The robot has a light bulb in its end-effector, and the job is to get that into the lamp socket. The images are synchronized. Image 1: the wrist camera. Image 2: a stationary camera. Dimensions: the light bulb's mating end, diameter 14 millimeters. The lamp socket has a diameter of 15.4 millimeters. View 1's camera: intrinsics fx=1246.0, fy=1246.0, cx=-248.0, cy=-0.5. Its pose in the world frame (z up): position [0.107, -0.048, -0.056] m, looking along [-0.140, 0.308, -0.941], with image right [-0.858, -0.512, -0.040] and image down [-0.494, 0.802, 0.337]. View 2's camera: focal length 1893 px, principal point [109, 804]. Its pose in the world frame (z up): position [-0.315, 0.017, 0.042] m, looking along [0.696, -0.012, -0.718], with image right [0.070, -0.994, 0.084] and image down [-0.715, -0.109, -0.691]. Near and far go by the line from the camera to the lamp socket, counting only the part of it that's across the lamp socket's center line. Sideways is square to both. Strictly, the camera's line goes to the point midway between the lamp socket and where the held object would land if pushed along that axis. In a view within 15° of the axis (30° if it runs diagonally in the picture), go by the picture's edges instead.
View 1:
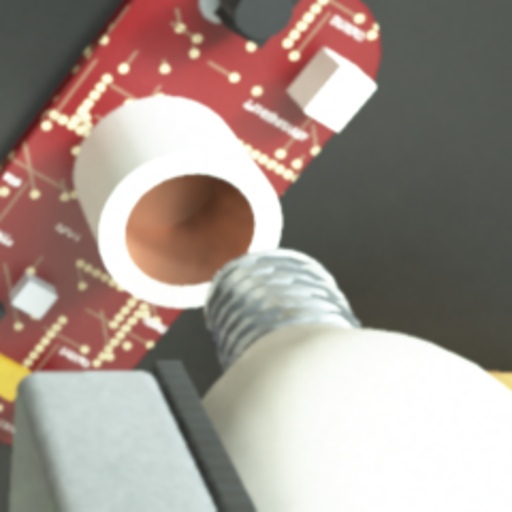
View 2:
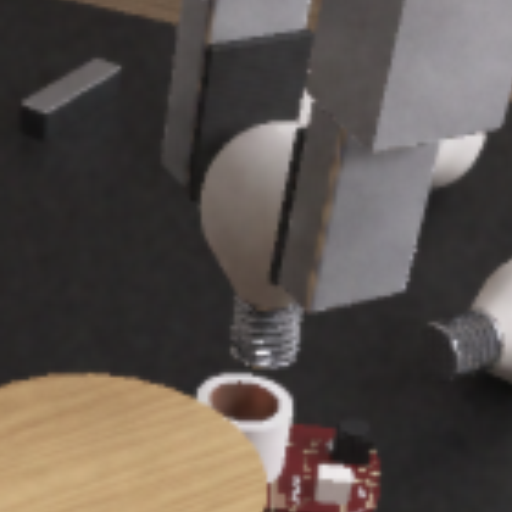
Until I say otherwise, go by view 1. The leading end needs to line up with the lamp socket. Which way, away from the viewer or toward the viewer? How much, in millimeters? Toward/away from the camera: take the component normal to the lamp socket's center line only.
2.4 mm toward
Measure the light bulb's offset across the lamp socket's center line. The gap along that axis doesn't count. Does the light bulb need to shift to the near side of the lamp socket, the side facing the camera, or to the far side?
near
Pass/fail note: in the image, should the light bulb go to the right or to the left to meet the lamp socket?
To the left
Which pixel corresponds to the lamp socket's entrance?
[189, 230]
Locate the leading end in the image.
[268, 302]
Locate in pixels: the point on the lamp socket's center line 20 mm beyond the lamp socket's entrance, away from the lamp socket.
[246, 331]
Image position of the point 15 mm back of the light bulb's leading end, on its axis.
[310, 391]
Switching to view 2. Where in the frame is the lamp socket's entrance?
[244, 401]
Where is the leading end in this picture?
[263, 354]
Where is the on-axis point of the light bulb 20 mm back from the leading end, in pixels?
[273, 263]
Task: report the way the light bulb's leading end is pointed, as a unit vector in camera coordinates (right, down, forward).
[-0.04, 0.74, 0.67]
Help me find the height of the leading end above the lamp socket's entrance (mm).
14.4
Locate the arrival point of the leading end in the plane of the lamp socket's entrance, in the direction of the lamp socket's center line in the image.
[253, 412]
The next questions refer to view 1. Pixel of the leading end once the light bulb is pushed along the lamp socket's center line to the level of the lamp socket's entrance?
[225, 232]
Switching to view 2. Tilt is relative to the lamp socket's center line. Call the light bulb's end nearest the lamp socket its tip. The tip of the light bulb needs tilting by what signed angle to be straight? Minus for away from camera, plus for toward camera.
-3.9°
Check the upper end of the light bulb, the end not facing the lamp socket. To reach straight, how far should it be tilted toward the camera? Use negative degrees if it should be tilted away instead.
3.9°
